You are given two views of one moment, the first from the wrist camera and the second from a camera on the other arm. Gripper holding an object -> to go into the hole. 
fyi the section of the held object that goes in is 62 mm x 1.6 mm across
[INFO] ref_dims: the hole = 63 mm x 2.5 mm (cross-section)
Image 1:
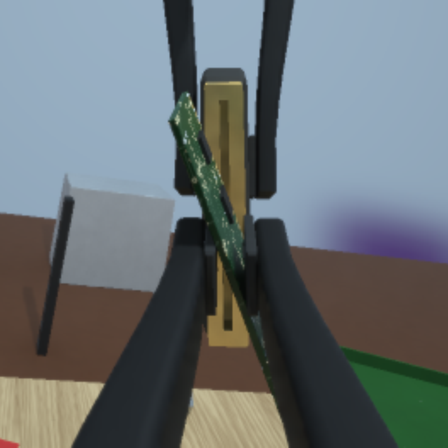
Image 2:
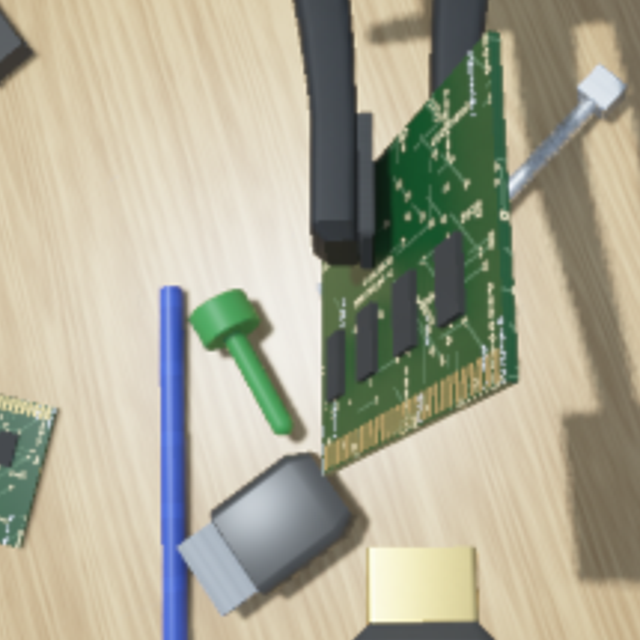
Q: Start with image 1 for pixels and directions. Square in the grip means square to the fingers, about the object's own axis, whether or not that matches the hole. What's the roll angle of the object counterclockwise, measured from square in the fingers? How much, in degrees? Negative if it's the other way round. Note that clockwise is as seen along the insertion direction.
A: 20.4
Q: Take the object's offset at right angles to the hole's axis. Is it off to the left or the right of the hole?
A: right
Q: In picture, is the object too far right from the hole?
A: Yes
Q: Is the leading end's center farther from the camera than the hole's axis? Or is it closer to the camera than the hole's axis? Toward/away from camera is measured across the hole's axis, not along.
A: Closer
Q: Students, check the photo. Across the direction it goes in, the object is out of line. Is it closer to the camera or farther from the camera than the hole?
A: Closer
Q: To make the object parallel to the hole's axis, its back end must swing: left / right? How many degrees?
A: 0.0 degrees
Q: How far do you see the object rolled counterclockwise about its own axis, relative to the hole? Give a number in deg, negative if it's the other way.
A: 20.4
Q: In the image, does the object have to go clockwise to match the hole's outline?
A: Yes.
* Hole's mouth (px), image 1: [225, 213]
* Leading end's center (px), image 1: [229, 206]
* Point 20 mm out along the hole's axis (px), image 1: [225, 239]
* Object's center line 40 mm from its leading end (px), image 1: [230, 270]
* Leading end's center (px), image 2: [402, 437]
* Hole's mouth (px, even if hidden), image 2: [410, 574]
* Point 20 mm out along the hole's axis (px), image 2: [407, 421]
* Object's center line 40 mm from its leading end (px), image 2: [395, 152]
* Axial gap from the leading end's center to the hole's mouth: 16.5 mm
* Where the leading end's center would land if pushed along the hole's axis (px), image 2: [404, 570]
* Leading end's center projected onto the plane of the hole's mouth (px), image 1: [228, 188]
